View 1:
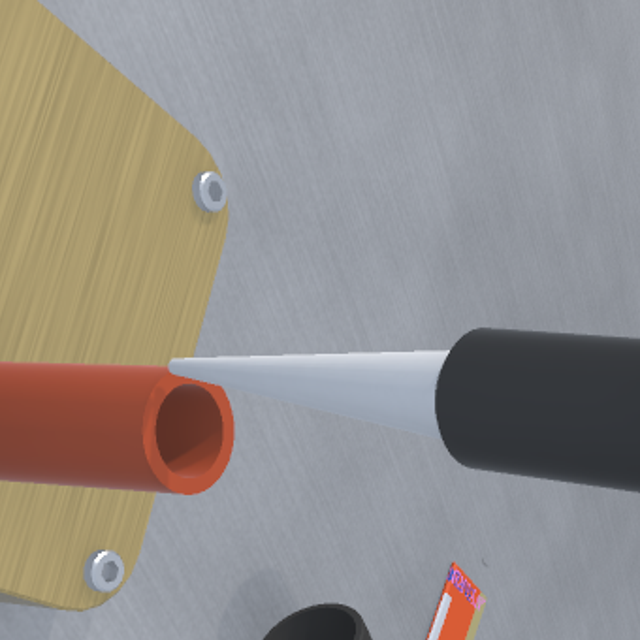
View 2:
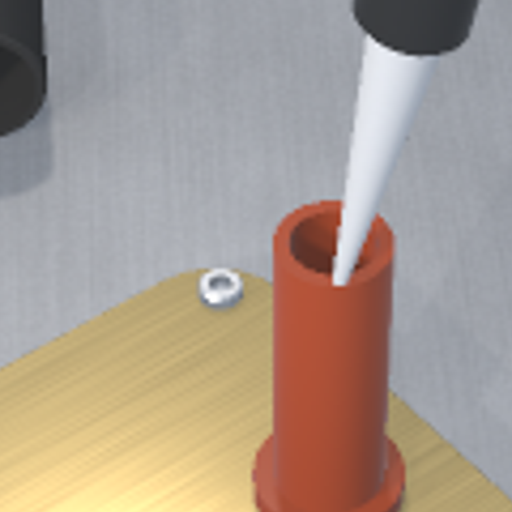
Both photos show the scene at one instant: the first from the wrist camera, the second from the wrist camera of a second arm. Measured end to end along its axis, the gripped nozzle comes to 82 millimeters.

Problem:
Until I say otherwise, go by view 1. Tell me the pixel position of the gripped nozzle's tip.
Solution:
(175, 366)
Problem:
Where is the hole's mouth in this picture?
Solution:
(190, 431)
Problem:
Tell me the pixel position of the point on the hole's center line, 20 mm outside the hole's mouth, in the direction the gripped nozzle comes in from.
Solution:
(390, 441)
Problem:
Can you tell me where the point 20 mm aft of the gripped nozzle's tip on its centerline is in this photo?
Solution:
(355, 385)
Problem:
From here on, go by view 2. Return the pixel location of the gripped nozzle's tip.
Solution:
(340, 280)
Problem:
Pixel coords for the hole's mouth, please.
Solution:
(334, 242)
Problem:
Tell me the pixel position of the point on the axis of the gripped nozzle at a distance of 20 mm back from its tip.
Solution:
(383, 119)
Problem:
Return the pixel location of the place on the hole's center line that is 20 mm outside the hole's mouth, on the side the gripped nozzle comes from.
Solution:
(337, 75)
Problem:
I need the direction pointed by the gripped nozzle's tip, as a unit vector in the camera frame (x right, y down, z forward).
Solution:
[-0.25, 0.66, 0.71]
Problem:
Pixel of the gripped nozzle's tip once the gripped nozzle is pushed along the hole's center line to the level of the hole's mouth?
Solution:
(339, 294)
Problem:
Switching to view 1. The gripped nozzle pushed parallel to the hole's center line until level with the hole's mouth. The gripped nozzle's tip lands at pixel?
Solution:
(158, 366)
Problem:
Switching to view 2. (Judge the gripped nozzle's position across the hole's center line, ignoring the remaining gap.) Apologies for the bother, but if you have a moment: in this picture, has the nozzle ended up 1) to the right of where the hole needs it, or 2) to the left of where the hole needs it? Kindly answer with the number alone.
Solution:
1
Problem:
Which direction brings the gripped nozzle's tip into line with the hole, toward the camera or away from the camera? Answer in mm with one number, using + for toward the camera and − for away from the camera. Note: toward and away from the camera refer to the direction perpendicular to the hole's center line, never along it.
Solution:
-6.4
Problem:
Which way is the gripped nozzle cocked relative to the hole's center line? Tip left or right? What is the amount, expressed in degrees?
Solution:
Left, 9.4°
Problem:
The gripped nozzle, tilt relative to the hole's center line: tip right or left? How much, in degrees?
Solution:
Left, 9.4°
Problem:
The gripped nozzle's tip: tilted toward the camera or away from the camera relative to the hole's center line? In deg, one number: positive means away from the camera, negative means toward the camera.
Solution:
1.5
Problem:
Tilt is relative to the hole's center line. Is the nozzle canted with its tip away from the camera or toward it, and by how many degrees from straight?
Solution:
Tip away from the camera, 1.5°
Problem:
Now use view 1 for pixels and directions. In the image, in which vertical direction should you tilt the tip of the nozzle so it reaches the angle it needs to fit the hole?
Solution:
Down
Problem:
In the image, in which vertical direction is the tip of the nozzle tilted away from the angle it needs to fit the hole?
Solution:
Up
